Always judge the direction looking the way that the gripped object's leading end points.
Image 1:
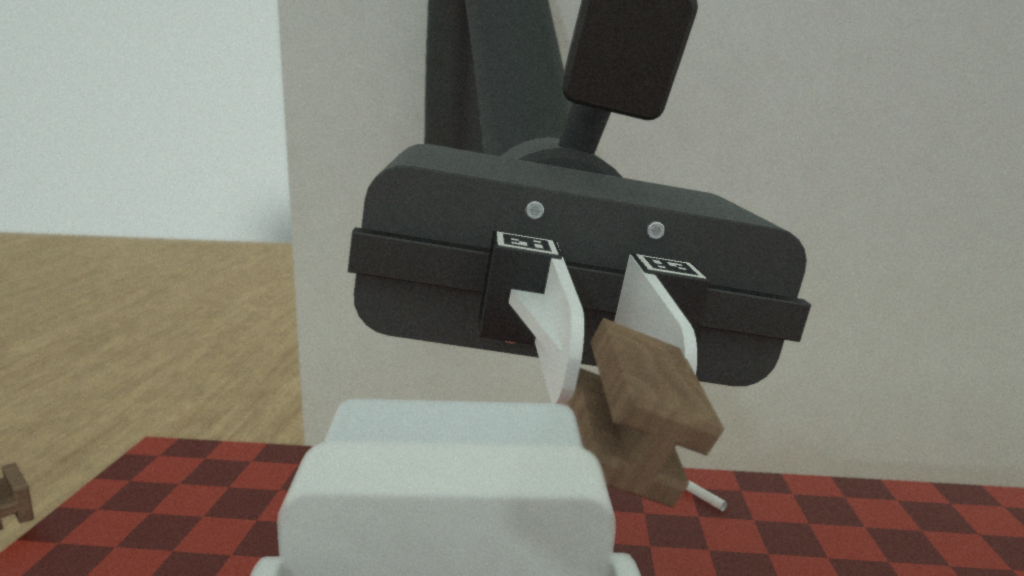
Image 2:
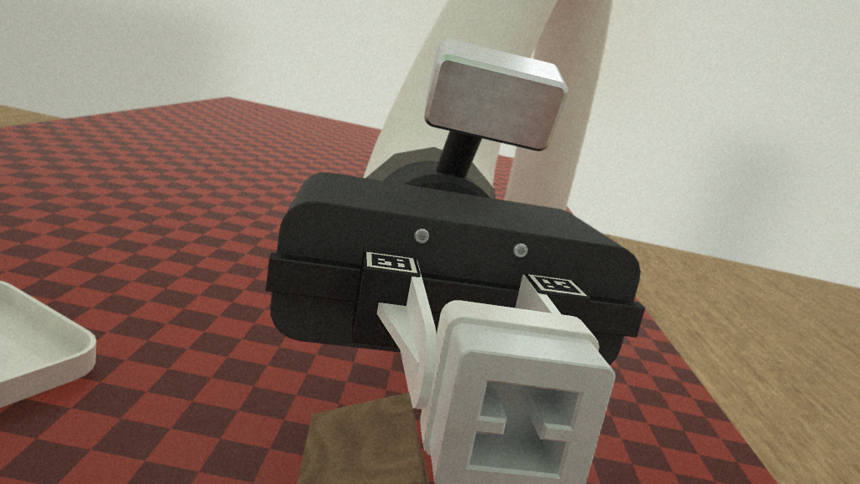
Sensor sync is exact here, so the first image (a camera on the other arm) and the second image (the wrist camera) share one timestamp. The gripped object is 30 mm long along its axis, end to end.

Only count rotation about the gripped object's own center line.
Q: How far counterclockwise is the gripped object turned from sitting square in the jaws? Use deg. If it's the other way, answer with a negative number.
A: 14
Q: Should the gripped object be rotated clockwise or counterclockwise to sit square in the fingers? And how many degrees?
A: Clockwise, 14°
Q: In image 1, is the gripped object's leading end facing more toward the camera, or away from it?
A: Toward
